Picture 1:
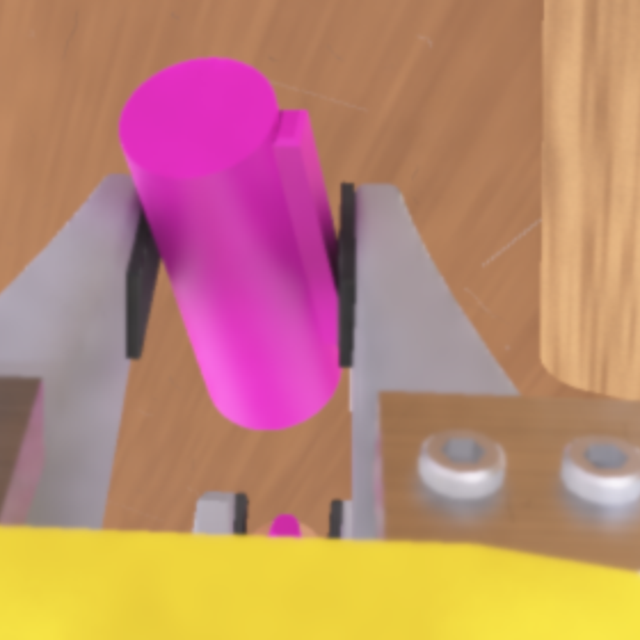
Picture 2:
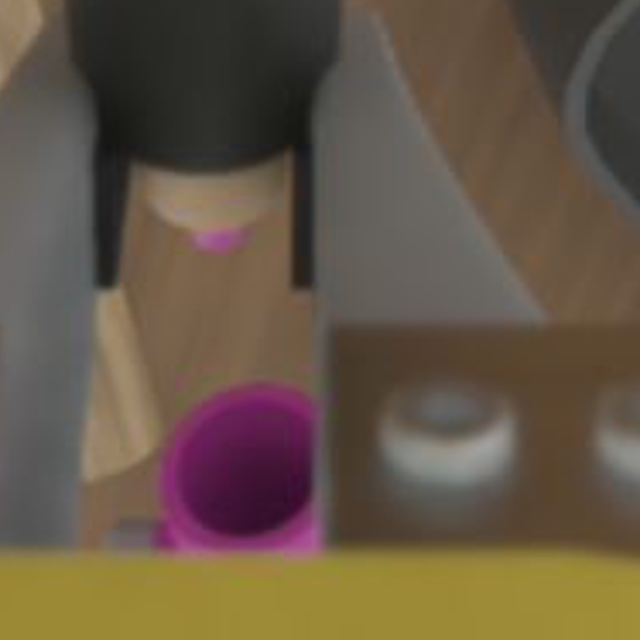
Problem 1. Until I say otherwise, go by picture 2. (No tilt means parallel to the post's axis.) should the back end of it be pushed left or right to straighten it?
left
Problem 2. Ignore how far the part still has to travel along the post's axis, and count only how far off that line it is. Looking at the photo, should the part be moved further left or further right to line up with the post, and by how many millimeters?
Further left, 1.6 mm
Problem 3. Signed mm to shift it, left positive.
1.6 mm
